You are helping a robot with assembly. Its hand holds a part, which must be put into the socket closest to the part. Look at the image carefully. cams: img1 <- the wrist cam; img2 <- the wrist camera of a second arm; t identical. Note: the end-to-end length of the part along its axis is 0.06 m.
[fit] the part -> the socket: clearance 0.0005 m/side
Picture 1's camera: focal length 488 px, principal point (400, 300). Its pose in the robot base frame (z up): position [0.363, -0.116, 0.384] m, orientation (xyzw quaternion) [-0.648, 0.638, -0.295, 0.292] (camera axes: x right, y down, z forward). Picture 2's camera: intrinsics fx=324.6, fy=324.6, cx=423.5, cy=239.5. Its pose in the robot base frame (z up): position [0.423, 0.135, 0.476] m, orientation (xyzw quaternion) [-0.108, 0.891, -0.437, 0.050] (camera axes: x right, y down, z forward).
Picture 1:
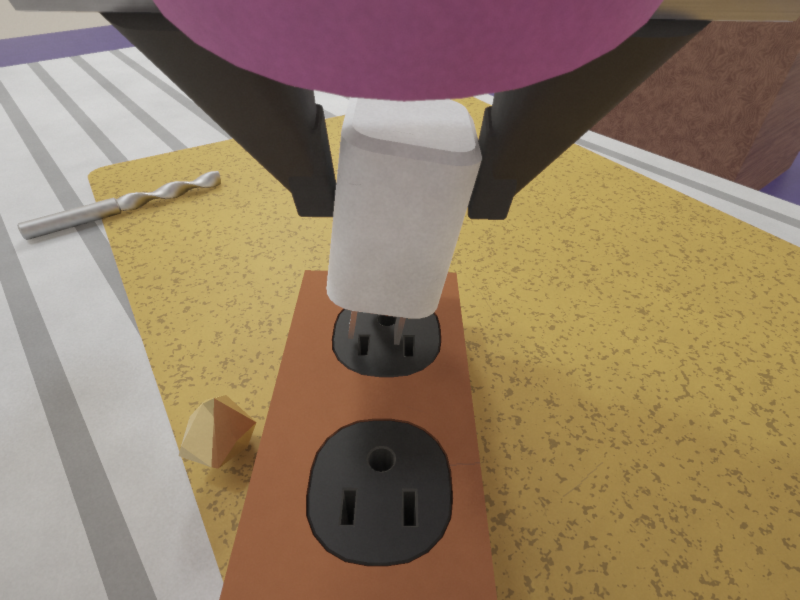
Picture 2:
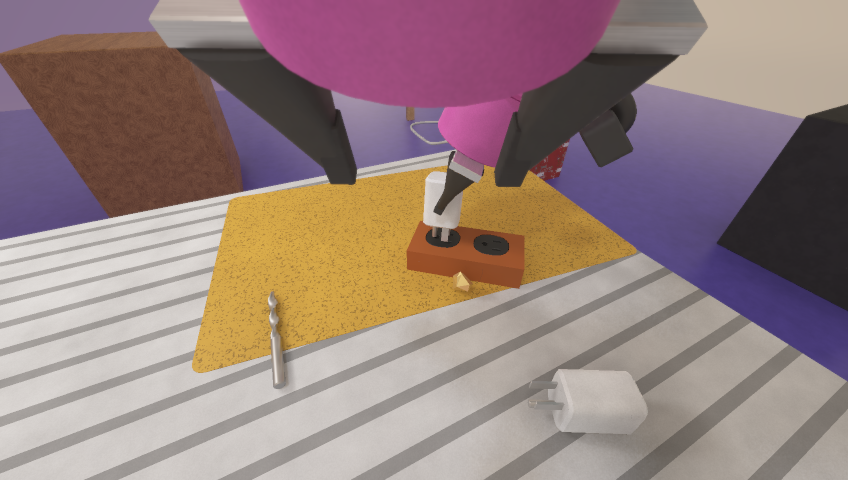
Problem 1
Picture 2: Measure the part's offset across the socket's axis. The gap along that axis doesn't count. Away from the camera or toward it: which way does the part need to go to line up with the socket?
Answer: away

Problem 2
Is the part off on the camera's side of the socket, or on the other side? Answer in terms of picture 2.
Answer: the camera's side

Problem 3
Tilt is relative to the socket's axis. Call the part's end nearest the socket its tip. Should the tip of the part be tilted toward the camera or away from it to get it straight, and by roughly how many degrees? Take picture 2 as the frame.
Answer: Away from the camera, 9.0°
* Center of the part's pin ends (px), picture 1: (374, 321)
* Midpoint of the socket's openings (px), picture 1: (386, 332)
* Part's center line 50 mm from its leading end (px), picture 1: (405, 160)
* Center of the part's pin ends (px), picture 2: (440, 237)
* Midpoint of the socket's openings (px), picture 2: (443, 237)
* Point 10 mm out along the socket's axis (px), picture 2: (443, 228)
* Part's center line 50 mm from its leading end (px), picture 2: (444, 187)
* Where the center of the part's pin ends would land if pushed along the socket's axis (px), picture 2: (440, 239)
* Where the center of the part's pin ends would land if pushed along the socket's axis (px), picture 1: (375, 327)
